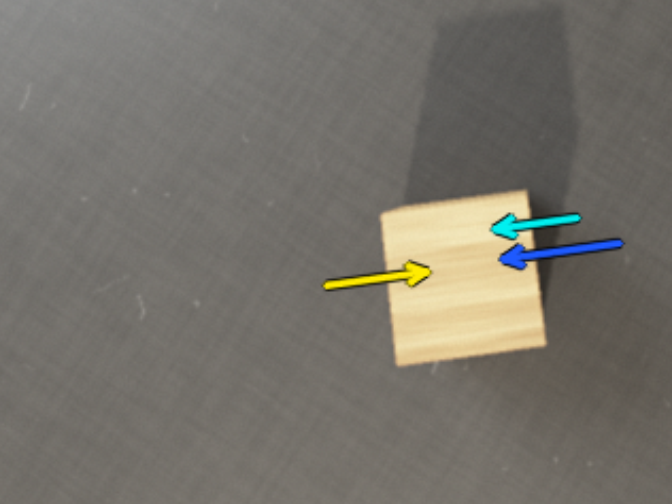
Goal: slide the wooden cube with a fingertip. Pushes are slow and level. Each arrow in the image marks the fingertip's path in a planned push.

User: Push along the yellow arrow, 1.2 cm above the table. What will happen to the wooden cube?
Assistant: It slides along with almost no turn.
